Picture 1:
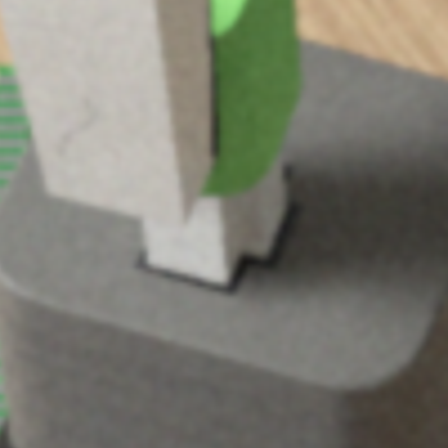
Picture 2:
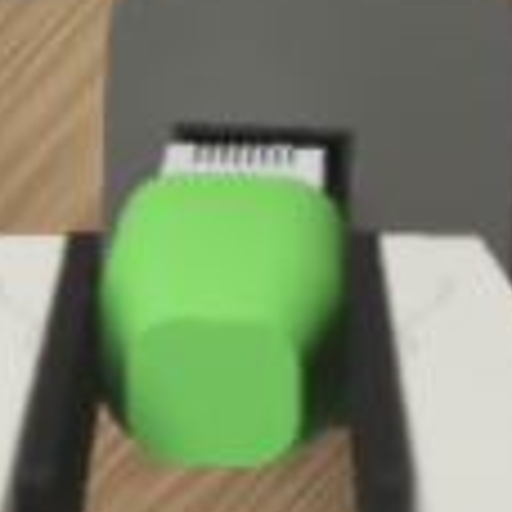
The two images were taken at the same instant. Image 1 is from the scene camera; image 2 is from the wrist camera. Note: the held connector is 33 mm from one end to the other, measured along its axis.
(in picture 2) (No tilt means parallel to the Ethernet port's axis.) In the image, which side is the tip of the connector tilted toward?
Right
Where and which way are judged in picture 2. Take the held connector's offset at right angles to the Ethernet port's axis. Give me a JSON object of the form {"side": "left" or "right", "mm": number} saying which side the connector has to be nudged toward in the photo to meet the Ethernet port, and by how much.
{"side": "right", "mm": 1.1}
